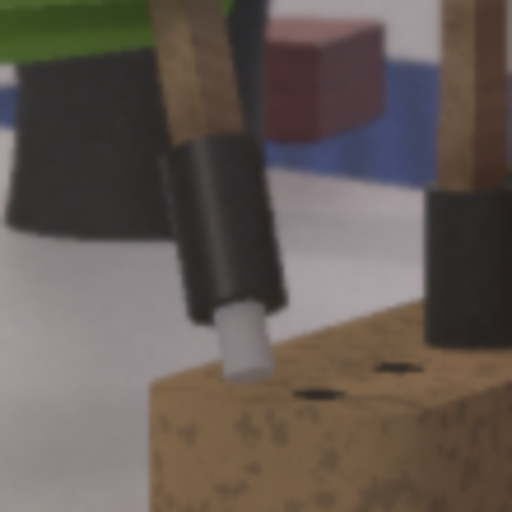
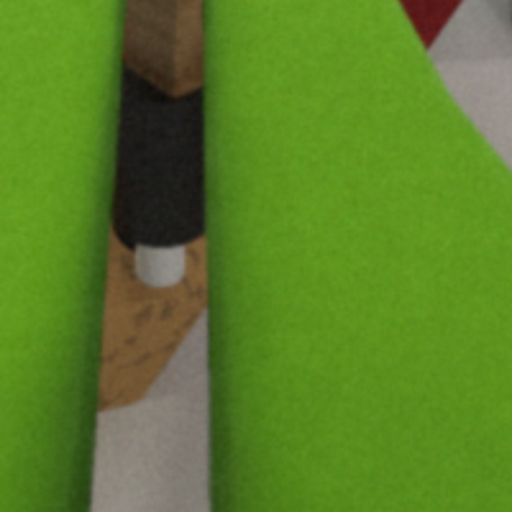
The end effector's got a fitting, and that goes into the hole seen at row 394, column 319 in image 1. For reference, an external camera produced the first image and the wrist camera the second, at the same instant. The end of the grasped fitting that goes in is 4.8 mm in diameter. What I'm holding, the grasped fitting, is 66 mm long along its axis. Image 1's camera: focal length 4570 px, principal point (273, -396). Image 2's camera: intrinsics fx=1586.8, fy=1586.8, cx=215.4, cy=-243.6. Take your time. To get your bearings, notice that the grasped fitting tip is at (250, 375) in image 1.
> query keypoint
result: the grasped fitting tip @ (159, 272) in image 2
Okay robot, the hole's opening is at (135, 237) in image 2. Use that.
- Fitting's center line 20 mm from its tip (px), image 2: (165, 96)
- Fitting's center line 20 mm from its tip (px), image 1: (215, 175)
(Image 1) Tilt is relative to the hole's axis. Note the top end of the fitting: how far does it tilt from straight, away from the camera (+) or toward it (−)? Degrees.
27°
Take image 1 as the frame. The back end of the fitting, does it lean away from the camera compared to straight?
Yes
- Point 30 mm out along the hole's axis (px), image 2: (285, 14)
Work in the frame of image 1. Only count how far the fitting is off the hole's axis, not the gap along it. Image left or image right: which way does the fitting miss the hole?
Image left
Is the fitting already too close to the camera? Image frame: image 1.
Yes
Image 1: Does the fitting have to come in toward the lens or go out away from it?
out
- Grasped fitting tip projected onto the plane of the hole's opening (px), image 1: (250, 402)
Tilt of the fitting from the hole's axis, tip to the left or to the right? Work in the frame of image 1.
Right
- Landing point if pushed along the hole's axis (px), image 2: (147, 290)
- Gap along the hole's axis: 2.5 mm
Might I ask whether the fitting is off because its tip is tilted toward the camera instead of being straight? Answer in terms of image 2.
No
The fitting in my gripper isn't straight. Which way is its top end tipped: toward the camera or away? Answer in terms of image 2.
Toward the camera.
